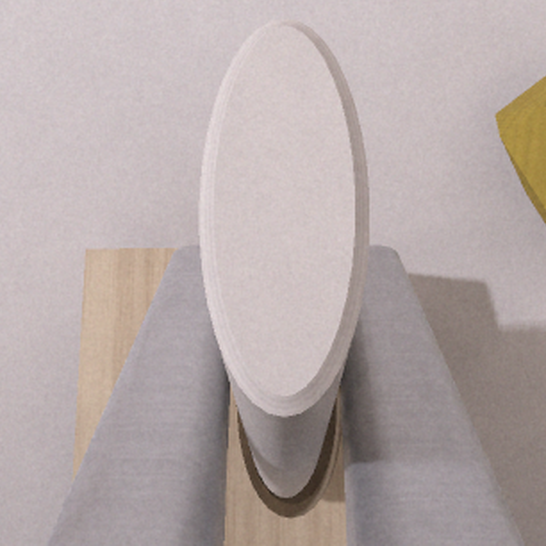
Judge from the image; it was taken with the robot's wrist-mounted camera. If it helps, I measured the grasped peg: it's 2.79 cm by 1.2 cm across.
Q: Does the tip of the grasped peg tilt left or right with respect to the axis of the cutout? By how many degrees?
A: 0°
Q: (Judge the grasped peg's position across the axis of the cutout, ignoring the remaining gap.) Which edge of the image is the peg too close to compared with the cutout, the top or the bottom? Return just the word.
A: top
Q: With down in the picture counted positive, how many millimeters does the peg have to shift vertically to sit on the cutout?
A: 1.0 mm
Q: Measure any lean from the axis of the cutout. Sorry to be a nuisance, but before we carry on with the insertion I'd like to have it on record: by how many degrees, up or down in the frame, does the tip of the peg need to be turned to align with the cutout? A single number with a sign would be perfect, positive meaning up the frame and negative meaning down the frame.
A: +6°
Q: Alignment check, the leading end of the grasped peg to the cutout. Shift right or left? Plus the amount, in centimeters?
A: 0.05 cm right
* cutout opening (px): [289, 397]
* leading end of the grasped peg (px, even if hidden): [285, 389]
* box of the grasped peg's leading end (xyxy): [251, 299, 319, 486]
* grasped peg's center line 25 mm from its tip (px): [285, 362]
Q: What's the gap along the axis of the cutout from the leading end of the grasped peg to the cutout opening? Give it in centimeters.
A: Unclear from nearly end-on: probably 0.20 to 2.20 cm. A side view would help.
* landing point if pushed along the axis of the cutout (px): [286, 390]
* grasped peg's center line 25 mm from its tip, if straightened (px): [284, 385]
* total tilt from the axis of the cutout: 6°
